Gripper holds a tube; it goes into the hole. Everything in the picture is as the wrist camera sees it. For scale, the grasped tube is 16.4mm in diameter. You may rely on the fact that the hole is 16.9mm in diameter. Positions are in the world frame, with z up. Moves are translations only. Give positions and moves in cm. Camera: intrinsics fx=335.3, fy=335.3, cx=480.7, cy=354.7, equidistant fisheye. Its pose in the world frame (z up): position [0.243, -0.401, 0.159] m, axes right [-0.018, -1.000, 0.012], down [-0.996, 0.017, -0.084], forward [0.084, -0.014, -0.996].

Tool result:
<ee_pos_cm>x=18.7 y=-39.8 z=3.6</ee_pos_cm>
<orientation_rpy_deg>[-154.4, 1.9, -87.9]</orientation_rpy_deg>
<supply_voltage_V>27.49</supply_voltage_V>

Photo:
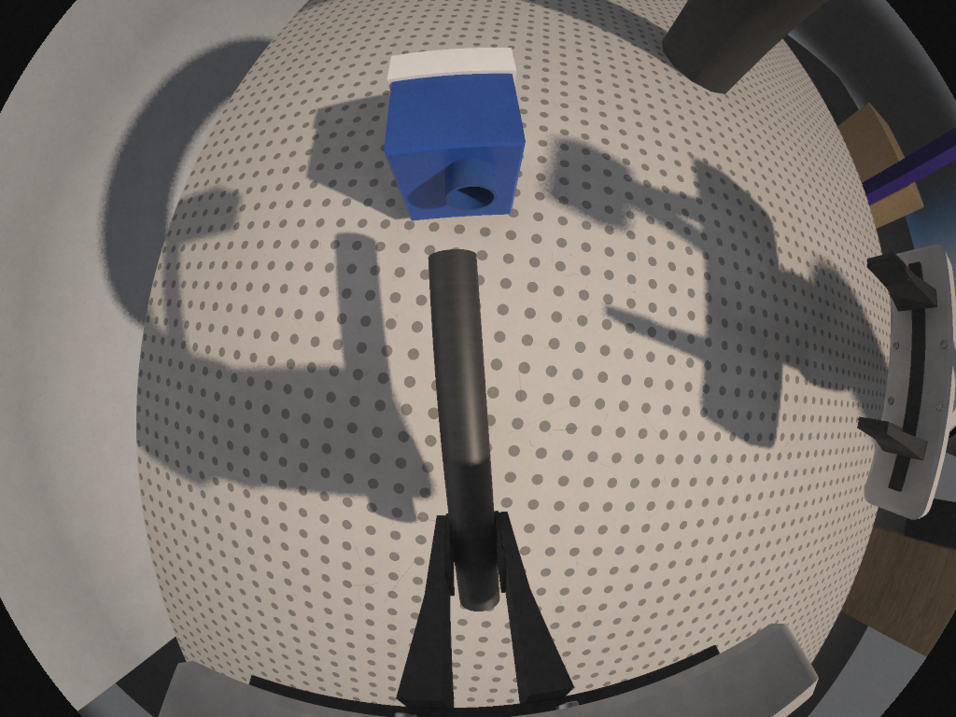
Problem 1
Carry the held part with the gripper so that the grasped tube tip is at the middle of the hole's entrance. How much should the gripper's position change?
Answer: x=2.6 y=-0.7 z=-0.4
